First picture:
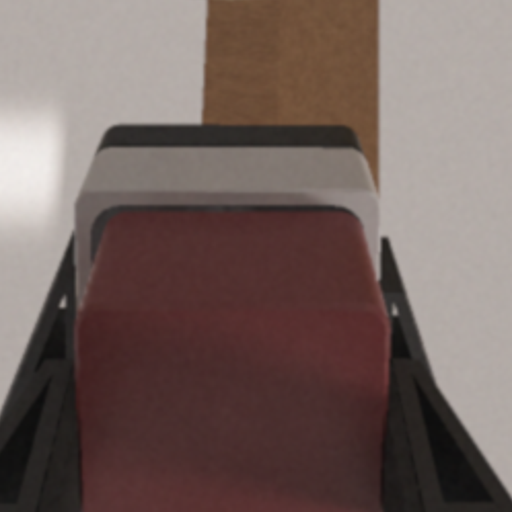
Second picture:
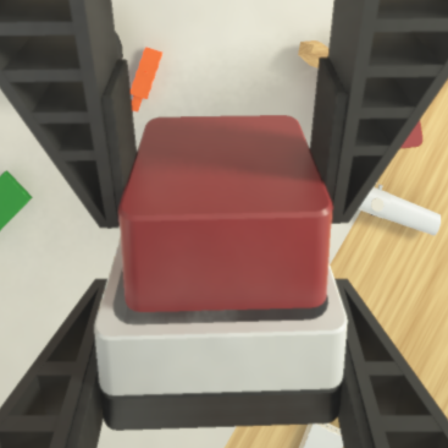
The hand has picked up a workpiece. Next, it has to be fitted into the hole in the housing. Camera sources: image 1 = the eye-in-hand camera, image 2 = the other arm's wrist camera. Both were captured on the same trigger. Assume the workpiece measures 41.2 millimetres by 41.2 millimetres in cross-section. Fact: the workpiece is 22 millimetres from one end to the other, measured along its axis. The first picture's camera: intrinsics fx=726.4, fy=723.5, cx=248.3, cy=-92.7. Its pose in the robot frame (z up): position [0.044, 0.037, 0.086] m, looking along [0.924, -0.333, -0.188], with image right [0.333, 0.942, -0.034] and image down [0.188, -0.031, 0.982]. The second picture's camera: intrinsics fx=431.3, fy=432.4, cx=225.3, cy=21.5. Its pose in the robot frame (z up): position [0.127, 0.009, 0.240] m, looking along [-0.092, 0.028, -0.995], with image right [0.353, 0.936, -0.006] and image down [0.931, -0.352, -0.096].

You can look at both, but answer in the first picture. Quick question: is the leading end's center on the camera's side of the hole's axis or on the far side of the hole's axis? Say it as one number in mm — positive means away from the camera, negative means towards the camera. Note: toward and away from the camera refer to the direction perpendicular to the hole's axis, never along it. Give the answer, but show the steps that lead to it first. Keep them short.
The first picture: leading end at (234, 325), hole at (227, 328)
The second picture: leading end at (224, 236), hole at (220, 239)
Let g be the gap along the axis, d the offset away from the first picture's camera, and s the offset to the right in the first picture
s ≈ 1.1 mm
In the first picture it looks -0.4 mm out along the axis: 0.63 g + 0.78 d = -0.4
In the second picture it looks 0.6 mm out along the axis: 0.76 g - 0.65 d - 0.01 s = 0.6
Solving: g = 0.2 mm, d = -0.7 mm
Answer: -0.7
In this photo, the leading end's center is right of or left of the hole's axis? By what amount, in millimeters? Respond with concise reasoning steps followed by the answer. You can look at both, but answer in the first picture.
Leading end at (234, 325), hole at (227, 328)
Gap along the axis ≈ 0.2 mm
Pushed straight in, it lands at (234, 325)
Its miss has a component of 6.5 px right
Scale that way ≈ 6.14 px/mm
Offset = 6.5 / 6.14 = 1.1 mm
Answer: Right, 1.1 mm
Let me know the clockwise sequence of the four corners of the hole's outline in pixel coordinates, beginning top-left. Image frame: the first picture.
(89, 204), (365, 205), (357, 445), (96, 445)
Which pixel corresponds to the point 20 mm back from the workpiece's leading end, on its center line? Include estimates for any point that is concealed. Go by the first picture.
(232, 432)
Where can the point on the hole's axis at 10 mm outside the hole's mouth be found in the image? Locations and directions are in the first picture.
(226, 377)
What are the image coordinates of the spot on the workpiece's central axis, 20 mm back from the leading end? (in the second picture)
(224, 163)
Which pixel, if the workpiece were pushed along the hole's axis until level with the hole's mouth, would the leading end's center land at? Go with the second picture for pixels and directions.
(224, 237)
